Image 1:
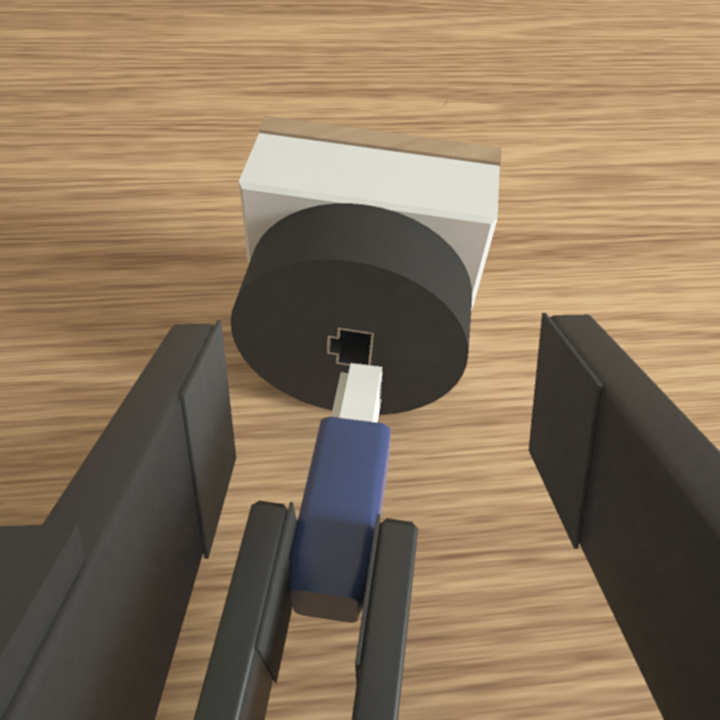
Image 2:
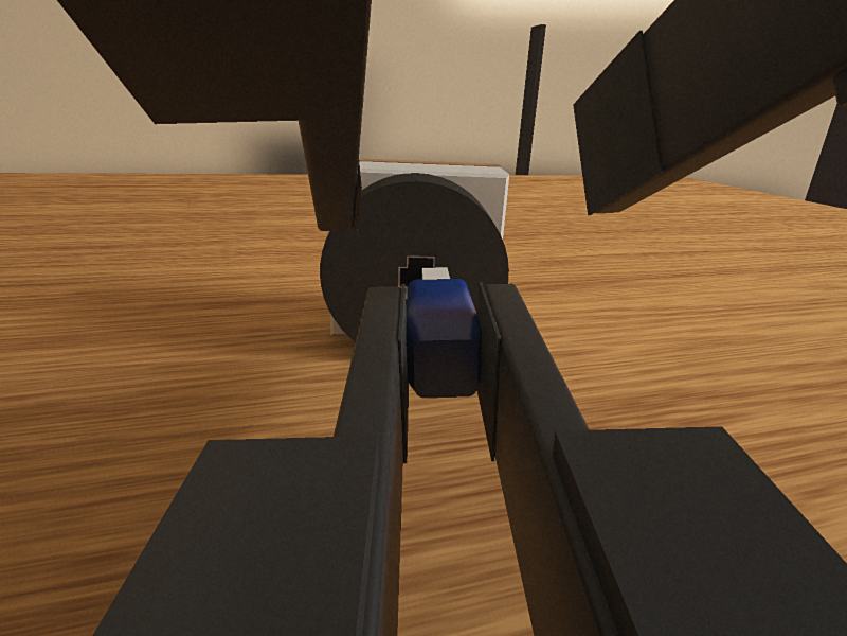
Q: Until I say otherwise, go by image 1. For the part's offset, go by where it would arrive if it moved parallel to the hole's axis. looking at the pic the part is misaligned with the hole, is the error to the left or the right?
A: to the right

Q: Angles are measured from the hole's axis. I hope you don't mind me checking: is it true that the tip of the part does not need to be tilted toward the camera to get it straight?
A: No

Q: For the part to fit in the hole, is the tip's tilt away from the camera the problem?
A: Yes

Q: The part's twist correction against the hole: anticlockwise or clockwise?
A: The twist correction is clockwise.

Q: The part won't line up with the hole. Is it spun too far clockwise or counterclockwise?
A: It's spun 3° too far counterclockwise.

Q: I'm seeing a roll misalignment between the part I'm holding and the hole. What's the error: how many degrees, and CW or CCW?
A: 3° CCW
